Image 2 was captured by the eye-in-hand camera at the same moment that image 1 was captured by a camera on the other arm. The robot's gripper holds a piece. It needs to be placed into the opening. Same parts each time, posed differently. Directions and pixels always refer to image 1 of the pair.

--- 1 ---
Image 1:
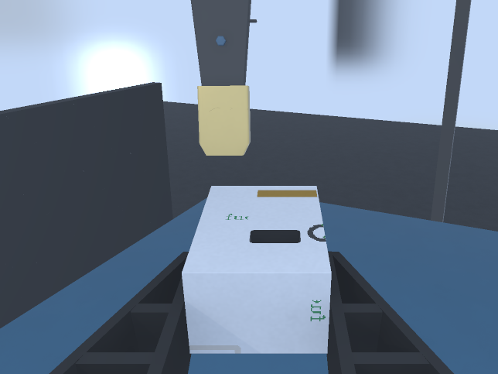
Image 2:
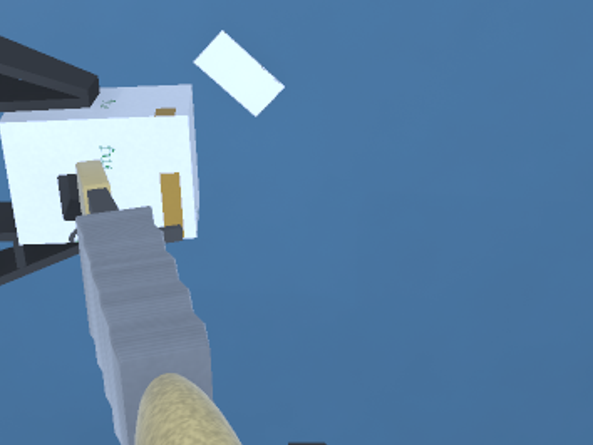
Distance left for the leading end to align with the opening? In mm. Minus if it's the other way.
-8.1
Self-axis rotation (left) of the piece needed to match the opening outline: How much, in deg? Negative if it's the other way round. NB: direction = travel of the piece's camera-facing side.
0
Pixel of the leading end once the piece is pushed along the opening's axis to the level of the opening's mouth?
(229, 220)
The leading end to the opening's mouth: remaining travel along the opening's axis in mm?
13.0 mm

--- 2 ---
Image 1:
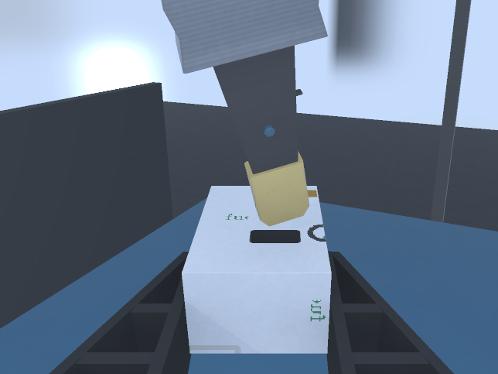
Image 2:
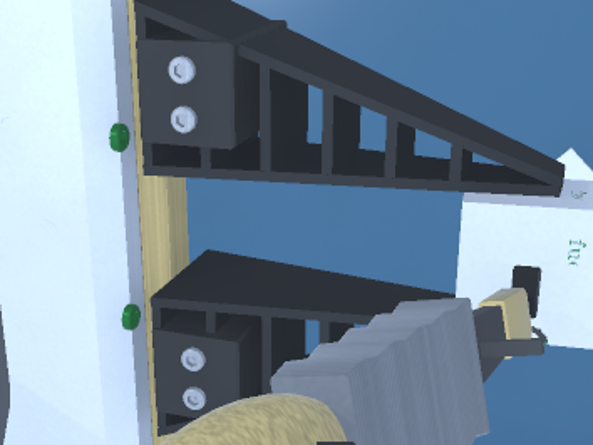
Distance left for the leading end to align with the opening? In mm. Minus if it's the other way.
1.5
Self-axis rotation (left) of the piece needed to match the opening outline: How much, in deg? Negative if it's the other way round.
15
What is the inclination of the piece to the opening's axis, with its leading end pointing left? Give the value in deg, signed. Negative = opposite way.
-8
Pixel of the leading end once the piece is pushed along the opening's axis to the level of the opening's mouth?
(284, 238)
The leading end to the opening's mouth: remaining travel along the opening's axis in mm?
4.5 mm

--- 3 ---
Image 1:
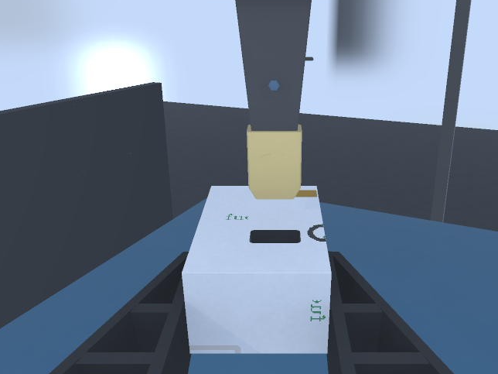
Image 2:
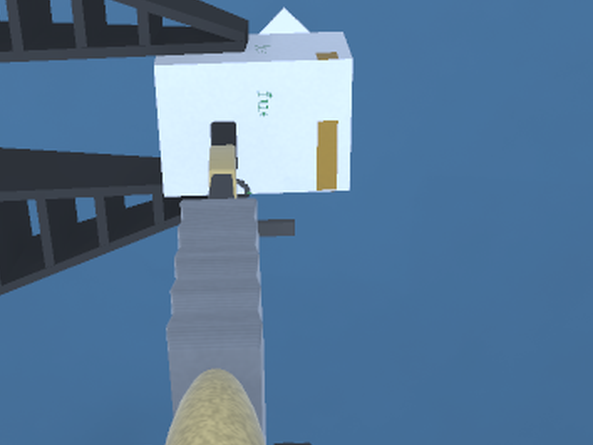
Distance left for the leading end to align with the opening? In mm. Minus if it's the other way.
0.0
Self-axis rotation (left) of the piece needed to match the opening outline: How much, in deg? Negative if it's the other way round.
0
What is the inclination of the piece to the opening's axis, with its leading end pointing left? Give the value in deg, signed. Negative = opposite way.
0
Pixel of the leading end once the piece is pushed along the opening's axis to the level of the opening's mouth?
(275, 236)
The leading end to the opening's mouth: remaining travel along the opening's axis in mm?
7.9 mm

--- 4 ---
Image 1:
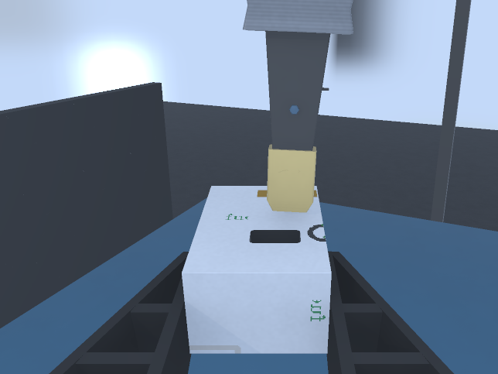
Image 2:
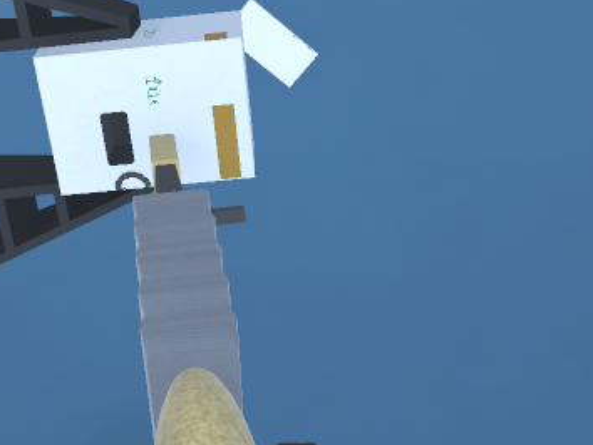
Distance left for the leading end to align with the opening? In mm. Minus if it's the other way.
2.6
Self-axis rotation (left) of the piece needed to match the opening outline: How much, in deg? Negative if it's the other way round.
-3
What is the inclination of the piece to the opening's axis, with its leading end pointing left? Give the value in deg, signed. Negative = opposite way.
2
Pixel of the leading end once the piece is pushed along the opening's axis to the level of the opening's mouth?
(289, 216)
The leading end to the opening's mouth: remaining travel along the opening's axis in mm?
1.7 mm
